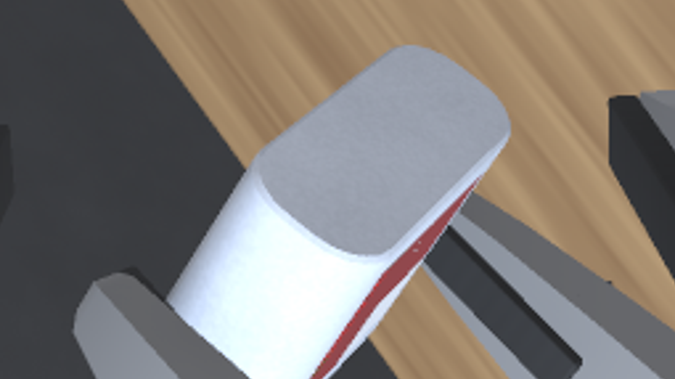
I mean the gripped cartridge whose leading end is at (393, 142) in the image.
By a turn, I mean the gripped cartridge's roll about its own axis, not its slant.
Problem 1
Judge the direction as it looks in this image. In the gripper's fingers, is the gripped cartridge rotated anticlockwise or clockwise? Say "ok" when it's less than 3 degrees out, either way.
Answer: anticlockwise
